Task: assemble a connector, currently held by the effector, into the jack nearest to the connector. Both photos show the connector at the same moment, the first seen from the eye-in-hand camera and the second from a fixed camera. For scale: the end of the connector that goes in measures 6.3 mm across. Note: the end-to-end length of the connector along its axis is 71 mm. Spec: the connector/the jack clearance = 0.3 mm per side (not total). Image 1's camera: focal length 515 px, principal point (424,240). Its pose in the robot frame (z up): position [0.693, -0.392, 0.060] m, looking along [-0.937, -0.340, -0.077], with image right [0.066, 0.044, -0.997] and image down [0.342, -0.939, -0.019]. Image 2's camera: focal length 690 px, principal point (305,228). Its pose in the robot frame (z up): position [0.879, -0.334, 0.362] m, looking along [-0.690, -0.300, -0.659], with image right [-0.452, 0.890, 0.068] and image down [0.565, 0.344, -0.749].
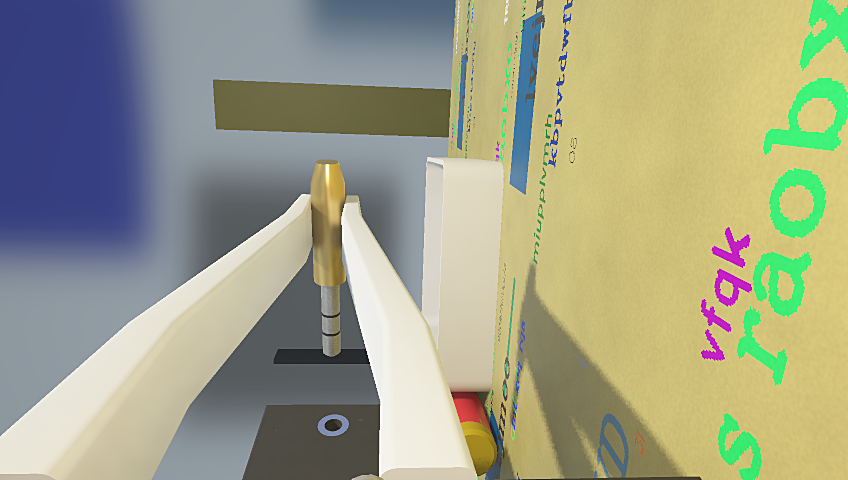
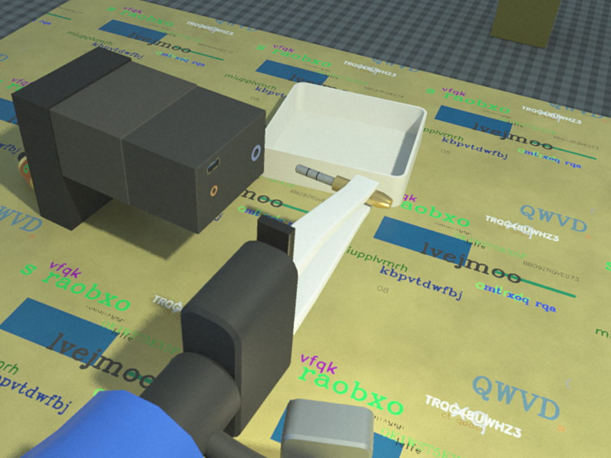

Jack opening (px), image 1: (333,425)
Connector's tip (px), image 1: (331,352)
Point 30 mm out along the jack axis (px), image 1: (331,360)
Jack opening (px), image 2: (256,152)
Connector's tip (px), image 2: (296,167)
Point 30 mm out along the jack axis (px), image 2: (292,167)
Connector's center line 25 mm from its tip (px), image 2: (328,180)
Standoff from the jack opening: 32.7 mm
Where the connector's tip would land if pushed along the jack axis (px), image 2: (256,152)
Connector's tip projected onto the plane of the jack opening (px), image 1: (333,423)
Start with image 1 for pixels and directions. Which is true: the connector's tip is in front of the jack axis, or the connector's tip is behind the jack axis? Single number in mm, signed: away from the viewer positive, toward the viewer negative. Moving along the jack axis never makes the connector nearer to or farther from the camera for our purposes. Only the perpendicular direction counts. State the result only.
0.7
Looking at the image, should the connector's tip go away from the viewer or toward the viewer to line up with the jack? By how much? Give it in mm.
0.7 mm toward
